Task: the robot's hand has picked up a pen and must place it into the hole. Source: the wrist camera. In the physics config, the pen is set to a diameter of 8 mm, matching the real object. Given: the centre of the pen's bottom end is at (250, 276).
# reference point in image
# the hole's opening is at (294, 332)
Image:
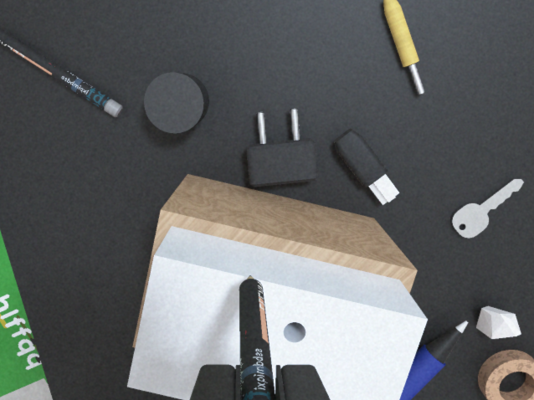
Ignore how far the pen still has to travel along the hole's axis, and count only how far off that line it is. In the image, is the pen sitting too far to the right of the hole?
No

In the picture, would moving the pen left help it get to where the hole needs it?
No

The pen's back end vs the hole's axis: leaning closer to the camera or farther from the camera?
Farther

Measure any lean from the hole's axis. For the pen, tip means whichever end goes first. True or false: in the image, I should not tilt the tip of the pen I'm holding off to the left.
True

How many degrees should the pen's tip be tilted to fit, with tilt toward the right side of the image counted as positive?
2°

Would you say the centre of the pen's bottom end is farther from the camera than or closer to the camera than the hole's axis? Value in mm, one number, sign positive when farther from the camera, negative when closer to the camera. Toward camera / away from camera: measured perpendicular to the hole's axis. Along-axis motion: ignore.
-26

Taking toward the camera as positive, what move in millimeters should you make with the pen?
-26 mm

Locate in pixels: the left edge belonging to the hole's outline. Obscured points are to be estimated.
(283, 333)

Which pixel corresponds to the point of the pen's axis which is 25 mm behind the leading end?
(252, 308)

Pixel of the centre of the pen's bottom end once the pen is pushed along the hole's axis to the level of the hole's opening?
(250, 270)
